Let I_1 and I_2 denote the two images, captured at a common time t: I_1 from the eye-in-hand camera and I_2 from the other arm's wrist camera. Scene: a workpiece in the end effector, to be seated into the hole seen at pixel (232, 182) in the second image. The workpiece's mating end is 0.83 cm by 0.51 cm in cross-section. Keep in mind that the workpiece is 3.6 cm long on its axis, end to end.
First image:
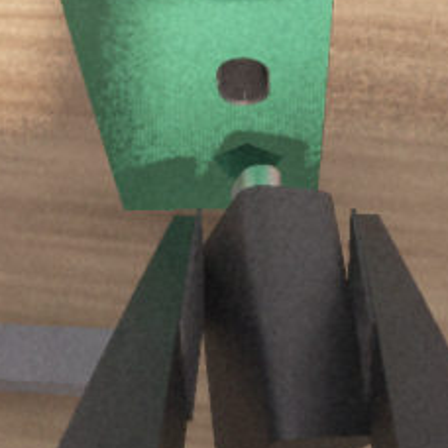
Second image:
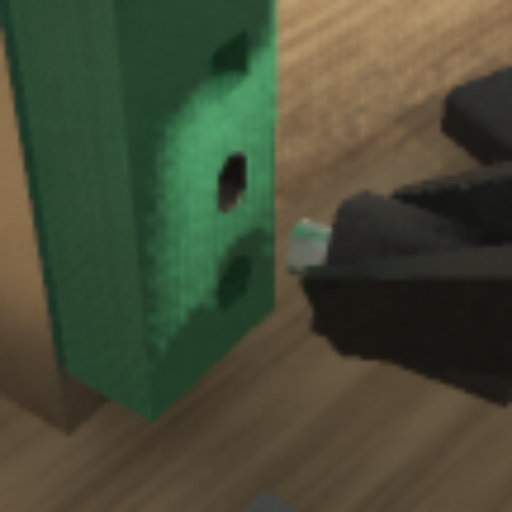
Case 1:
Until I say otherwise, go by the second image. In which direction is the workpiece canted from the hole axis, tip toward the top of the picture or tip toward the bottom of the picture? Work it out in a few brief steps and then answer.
Tip at [296, 245]
10 mm back along its center line: [359, 269]
If it were straight, that would be at [355, 274]
The difference has a component of 6.5 px toward the top of the picture
At about 7.25 px/mm, that's 6.5 / 7.25 = 0.9 mm
Its tail end leans asin(0.9 / 10) = 5° that way, so its tip points toward the bottom of the picture
Answer: Down

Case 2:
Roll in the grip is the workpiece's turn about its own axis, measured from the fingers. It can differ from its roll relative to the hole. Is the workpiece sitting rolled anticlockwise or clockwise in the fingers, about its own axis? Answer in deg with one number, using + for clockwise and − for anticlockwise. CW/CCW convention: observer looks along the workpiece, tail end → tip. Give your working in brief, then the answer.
Across its tip, its midline runs from [290, 270] to [301, 220]
Square in the fingers, that would run from [295, 266] to [296, 224]
So it's rolled about 23° clockwise
Answer: 23

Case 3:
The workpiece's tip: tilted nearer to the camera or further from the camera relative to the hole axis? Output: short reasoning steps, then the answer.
Tip at [296, 245]
10 mm back along its center line: [359, 269]
If it were straight, that would be at [355, 274]
The difference has a component of 2.2 px further from the camera
At about 2.76 px/mm, that's 2.2 / 2.76 = 0.8 mm
Its tail end leans asin(0.8 / 10) = 5° that way, so its tip points nearer to the camera
Answer: Nearer

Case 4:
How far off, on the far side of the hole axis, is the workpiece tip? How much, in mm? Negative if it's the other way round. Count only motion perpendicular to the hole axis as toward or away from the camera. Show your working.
The second image: tip at [296, 245], hole at [232, 182]
The first image: tip at [254, 182], hole at [243, 82]
Let g be the gap along the axis, d the offset away from the second image's camera, and s the offset downward in the second image
s ≈ 4.2 mm
In the second image it looks 11.8 mm out along the axis: 0.87 g + 0.49 d - 0.01 s = 11.8
In the first image it looks 1.7 mm across the axis (right is positive): 0.73 d - 0.68 s = 1.7
Solving: g = 10.1 mm, d = 6.2 mm
Answer: 6.2

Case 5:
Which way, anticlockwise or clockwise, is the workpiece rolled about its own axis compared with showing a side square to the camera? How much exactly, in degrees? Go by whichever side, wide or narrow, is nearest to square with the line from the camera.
Can't tell exactly from this view: probably between 4° anticlockwise and 42° anticlockwise. A closer look or another angle would help.

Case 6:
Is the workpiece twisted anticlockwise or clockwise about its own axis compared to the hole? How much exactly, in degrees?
23° clockwise

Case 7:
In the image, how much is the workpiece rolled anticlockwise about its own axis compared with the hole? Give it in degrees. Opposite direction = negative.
-23
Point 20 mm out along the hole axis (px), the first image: [240, 223]
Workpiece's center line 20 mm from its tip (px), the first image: [274, 330]
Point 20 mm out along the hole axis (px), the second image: [351, 238]
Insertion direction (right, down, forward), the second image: [-0.82, -0.41, 0.40]
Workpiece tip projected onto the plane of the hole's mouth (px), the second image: [238, 218]
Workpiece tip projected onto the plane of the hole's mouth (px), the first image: [255, 116]

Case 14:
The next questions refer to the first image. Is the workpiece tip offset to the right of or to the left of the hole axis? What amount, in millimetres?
1.6 mm right

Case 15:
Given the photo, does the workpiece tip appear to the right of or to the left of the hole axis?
Right

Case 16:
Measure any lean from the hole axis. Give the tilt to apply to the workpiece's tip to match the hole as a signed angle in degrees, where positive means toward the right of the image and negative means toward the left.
+7°
